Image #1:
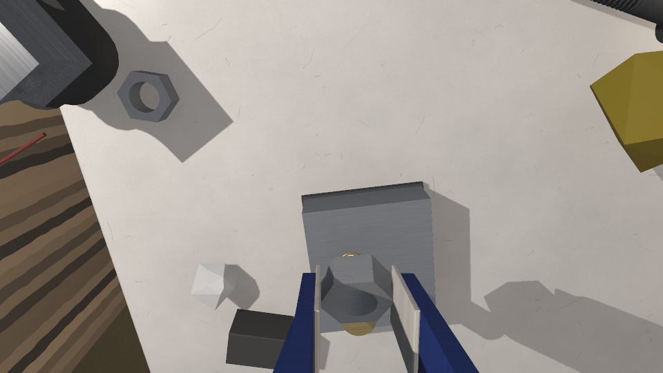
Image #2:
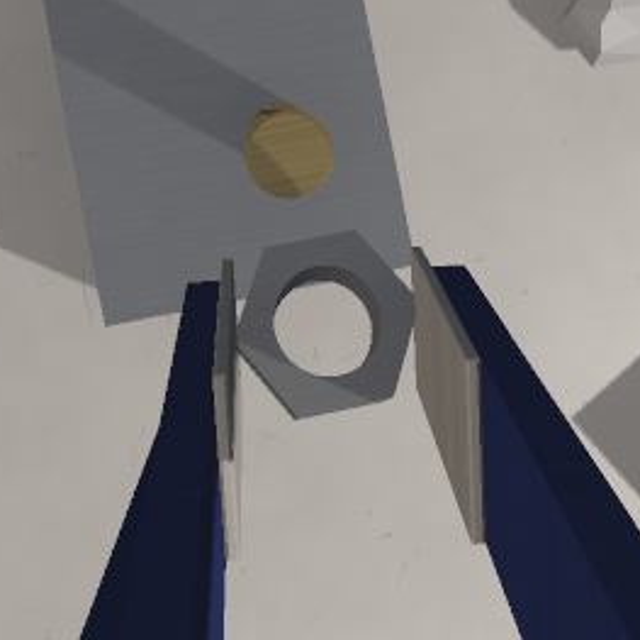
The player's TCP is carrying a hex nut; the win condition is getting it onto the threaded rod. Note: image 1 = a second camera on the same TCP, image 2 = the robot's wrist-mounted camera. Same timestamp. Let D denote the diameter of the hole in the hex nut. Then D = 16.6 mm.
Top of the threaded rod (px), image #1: (359, 322)
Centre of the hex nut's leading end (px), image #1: (355, 275)
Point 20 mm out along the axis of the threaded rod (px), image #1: (363, 353)
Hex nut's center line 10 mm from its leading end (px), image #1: (356, 296)
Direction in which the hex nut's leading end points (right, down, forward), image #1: [0.01, -0.62, 0.78]
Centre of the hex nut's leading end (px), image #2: (321, 331)
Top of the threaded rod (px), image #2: (289, 154)
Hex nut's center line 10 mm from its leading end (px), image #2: (325, 323)
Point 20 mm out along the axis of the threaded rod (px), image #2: (293, 164)
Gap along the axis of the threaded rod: 8.4 mm
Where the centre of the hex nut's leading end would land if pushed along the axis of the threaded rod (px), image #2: (318, 319)
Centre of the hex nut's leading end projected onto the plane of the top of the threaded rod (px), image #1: (353, 265)
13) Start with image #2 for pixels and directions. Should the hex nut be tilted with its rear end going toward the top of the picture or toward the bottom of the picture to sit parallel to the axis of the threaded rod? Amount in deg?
21° down
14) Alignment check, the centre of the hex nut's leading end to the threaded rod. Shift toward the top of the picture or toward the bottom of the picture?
Up
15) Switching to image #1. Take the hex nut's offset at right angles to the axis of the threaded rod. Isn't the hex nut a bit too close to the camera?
Yes
